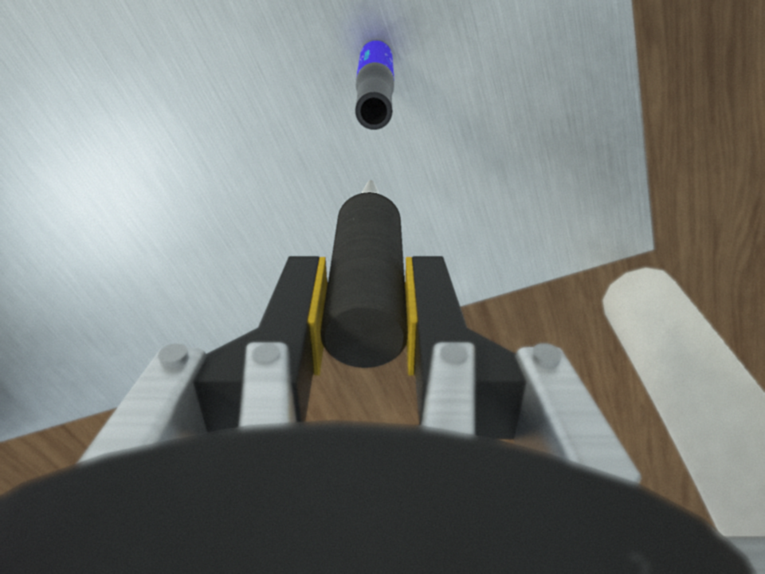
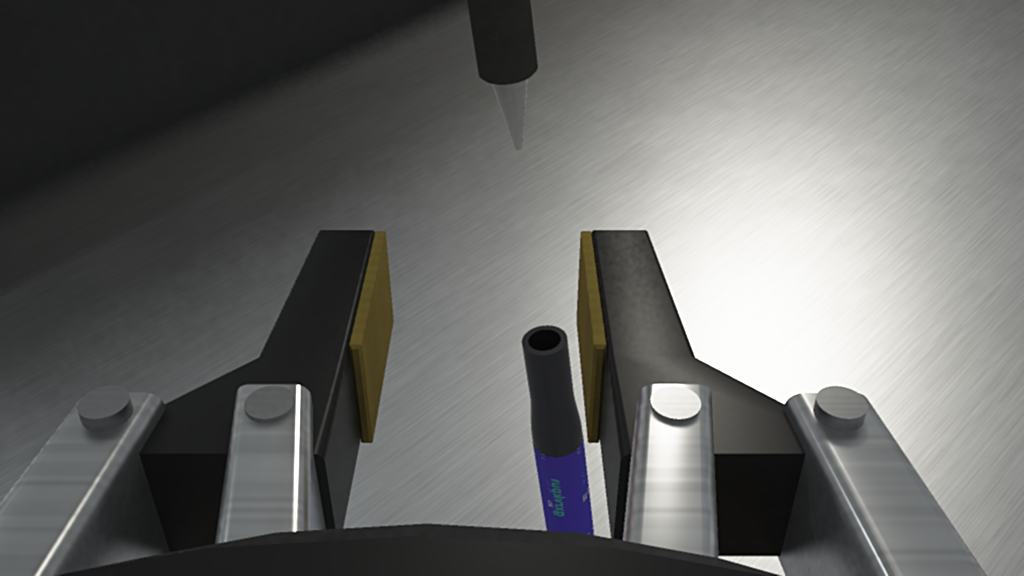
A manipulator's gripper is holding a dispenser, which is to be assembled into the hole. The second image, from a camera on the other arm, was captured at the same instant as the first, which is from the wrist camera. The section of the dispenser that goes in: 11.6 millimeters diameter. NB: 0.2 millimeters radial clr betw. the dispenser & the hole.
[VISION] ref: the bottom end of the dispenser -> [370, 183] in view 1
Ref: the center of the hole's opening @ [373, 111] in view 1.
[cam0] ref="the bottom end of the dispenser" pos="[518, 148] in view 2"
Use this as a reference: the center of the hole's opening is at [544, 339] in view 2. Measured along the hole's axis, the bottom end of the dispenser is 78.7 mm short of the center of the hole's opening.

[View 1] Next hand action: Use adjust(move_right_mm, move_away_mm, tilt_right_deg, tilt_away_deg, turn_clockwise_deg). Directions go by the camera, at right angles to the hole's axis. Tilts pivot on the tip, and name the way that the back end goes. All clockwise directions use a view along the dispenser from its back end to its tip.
adjust(-0.1, 0.1, 0, 0, 0)
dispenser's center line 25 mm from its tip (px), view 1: [369, 219]
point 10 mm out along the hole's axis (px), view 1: [373, 118]
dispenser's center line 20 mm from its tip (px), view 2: [510, 89]
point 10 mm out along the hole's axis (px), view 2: [541, 318]
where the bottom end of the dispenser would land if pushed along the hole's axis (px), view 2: [544, 340]
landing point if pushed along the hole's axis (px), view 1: [373, 111]
